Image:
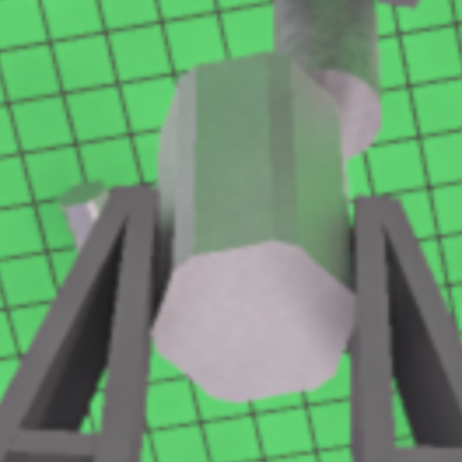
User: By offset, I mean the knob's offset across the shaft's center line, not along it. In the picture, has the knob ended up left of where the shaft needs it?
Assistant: Yes
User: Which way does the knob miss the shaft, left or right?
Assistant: left
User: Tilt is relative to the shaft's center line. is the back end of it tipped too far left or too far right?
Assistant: right
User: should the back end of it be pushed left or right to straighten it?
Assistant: left
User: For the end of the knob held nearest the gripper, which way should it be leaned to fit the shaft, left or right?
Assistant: left
